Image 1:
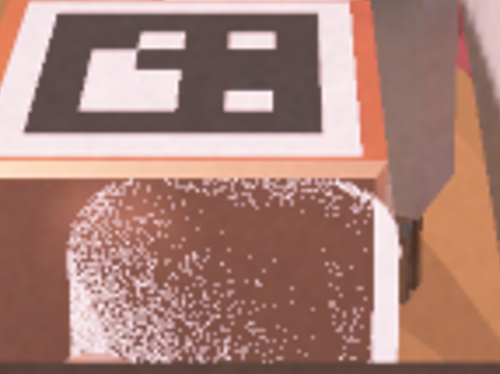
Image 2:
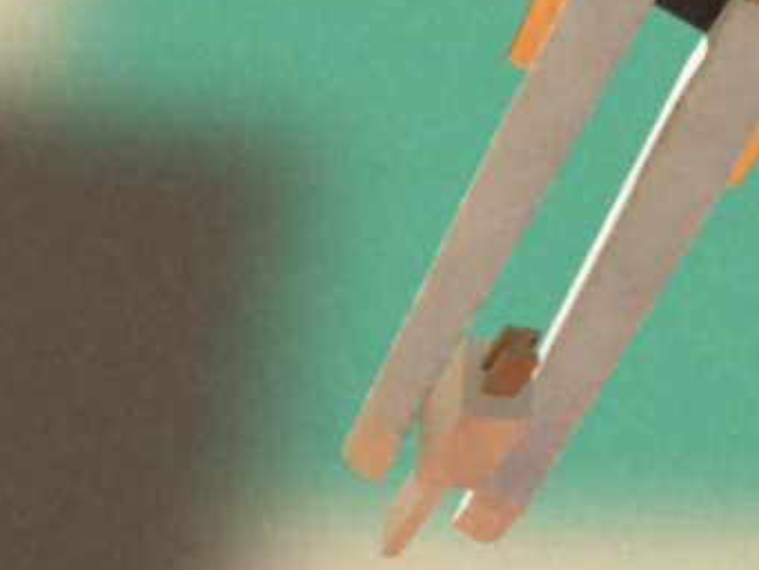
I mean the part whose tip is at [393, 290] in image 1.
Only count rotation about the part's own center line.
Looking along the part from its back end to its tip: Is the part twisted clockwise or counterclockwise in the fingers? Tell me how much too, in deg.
25° clockwise

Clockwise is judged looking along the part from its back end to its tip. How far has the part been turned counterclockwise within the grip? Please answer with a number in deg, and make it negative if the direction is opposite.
-25

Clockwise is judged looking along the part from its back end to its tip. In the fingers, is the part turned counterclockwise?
No
